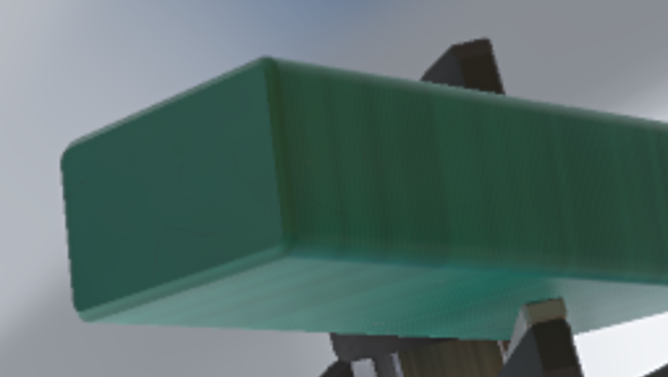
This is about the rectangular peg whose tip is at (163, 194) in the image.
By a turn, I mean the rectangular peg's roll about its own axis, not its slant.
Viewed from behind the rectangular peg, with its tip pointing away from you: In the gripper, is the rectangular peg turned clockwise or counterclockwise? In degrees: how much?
counterclockwise, 8°
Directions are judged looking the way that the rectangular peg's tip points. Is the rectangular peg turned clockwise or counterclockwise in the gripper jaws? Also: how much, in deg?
counterclockwise, 8°
